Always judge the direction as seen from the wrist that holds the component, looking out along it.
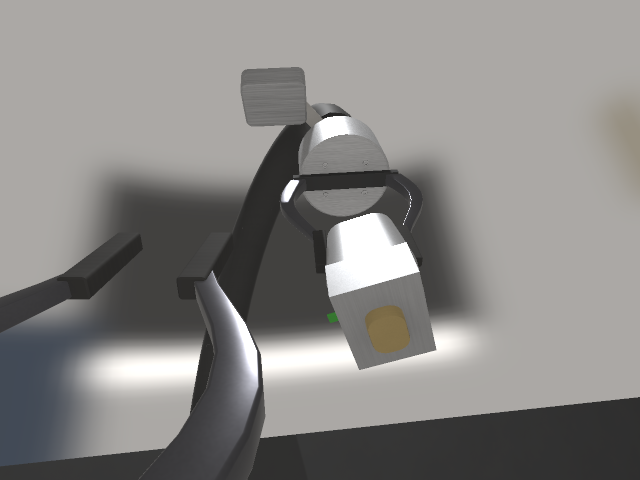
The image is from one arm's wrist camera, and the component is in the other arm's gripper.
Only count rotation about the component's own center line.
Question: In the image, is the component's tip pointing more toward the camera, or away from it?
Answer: toward

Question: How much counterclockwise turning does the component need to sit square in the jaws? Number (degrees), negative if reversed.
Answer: +16
